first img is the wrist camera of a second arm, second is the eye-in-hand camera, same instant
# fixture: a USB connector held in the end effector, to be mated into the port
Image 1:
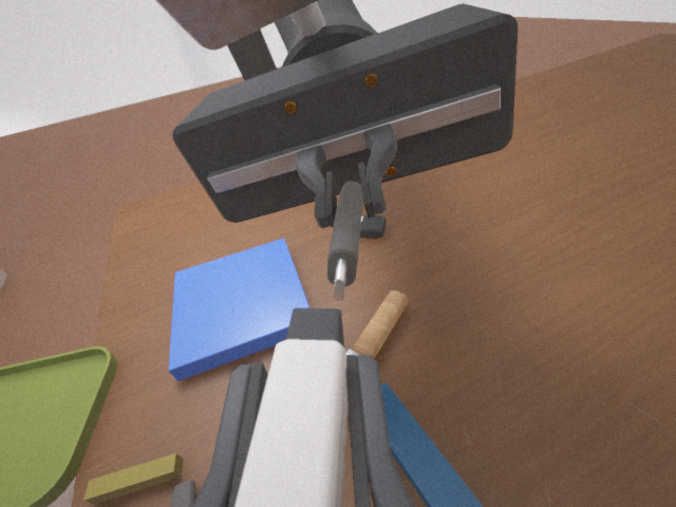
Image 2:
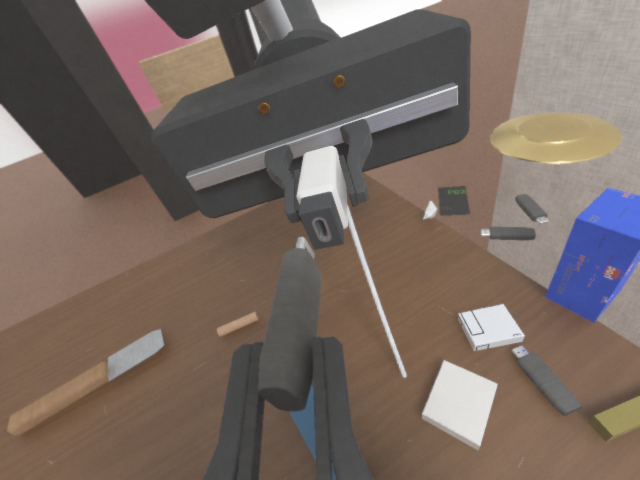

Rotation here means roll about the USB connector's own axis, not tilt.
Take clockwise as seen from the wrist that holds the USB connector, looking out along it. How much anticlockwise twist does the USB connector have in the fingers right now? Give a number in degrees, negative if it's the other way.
20

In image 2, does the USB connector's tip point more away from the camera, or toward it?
Away
